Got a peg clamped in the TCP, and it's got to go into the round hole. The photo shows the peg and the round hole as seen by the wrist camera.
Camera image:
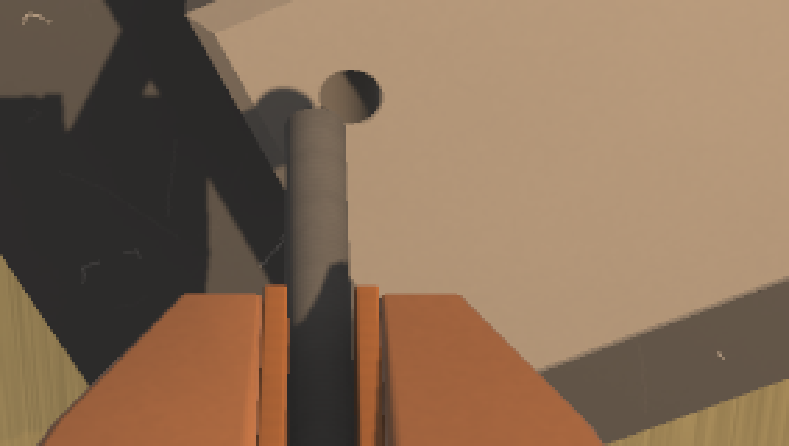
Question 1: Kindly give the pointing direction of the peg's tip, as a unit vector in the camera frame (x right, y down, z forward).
[-0.03, -0.78, 0.62]
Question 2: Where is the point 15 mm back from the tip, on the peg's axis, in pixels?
(318, 295)
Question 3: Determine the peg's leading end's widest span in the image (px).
44
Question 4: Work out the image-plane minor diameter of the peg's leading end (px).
27
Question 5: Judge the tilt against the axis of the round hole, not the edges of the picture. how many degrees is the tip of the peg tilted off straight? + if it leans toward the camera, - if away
+20°
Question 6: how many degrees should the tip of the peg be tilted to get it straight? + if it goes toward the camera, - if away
-20°
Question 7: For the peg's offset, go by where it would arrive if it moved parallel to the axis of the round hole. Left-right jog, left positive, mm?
-2.6 mm
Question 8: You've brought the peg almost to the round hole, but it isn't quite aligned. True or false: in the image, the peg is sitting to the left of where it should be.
True
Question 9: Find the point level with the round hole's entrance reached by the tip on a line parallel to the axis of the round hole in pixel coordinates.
(313, 84)
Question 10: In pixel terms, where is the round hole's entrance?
(350, 98)
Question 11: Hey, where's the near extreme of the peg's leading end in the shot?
(314, 106)
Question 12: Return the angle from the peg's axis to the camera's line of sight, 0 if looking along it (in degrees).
51
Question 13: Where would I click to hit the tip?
(314, 120)
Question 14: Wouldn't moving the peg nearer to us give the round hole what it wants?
No
